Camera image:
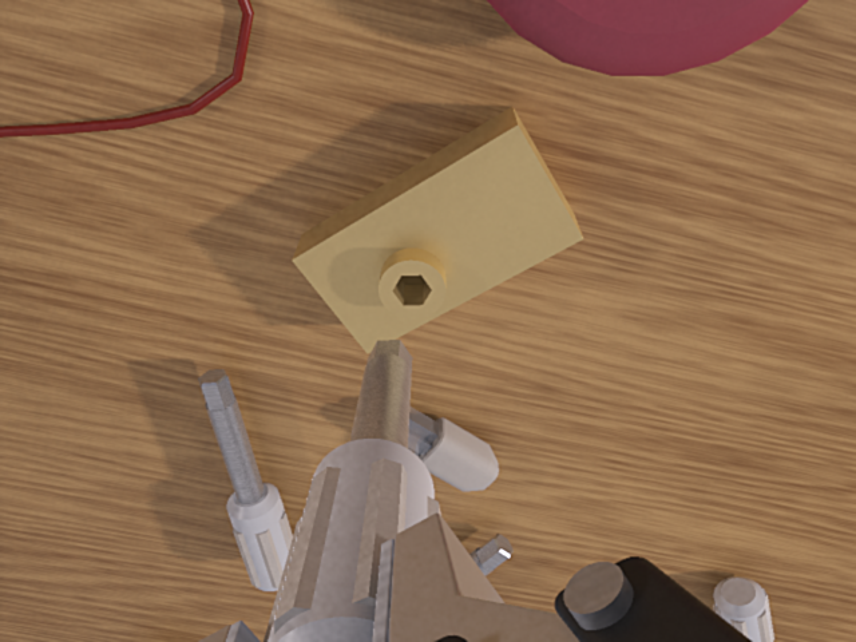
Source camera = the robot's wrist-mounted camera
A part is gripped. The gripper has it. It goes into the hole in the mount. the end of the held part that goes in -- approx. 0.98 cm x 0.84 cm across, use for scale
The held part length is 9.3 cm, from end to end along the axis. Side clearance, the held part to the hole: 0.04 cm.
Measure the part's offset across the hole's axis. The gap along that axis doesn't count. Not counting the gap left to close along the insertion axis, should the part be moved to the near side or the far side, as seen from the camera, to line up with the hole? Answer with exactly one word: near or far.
far
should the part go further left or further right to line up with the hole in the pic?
further right
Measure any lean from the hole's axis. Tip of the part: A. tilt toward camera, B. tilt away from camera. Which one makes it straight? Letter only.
A
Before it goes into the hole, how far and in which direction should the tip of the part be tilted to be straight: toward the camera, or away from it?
12° toward the camera
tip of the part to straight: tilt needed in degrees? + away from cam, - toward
-12°
